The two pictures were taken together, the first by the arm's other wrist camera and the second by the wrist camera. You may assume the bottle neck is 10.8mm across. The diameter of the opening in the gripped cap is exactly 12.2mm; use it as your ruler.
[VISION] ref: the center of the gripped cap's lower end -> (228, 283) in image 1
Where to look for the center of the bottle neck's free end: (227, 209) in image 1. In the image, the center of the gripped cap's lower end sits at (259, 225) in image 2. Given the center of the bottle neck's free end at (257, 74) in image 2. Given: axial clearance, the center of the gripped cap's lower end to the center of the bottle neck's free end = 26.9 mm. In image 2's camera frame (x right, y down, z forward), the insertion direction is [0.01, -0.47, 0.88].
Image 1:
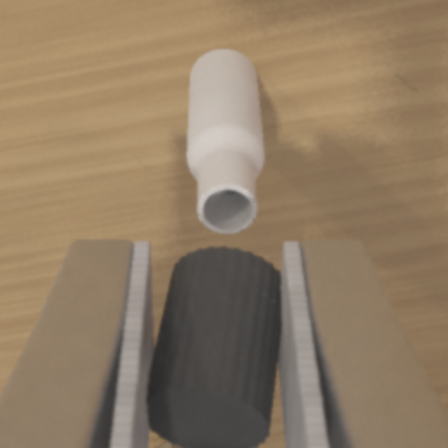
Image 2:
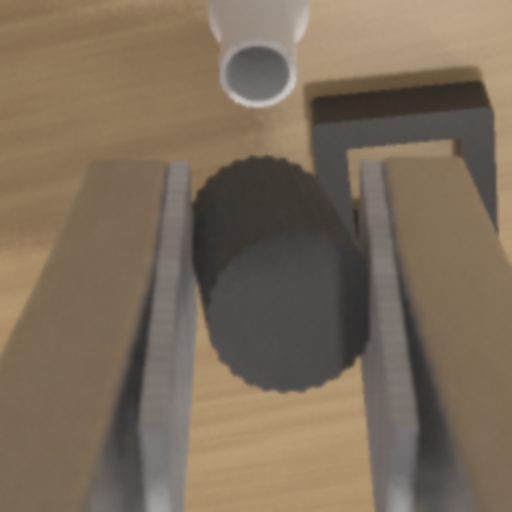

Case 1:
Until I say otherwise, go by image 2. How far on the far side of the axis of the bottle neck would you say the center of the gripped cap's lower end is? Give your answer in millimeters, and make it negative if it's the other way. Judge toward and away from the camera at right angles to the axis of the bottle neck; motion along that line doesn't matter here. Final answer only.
5.1

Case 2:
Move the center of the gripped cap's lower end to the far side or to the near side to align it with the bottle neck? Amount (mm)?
5.1 mm to the near side

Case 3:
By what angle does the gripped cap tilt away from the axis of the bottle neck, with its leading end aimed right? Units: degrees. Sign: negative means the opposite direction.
-8.4

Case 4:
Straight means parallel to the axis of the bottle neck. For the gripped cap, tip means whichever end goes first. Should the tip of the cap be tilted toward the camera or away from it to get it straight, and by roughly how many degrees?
Toward the camera, 15.1°

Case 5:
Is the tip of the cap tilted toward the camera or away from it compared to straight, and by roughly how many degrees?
Away from the camera, 15.1°
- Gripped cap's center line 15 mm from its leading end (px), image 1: (214, 369)
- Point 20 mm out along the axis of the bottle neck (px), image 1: (229, 280)
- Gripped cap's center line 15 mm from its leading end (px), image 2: (280, 278)
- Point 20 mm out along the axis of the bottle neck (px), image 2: (256, 156)
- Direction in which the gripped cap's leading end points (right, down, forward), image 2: [-0.14, -0.22, 0.96]
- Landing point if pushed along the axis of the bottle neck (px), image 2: (260, 105)
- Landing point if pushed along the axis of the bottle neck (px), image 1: (225, 186)

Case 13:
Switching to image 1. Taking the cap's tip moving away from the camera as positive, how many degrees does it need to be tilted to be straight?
14.5°

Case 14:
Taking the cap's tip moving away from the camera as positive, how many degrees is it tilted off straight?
-14.5°
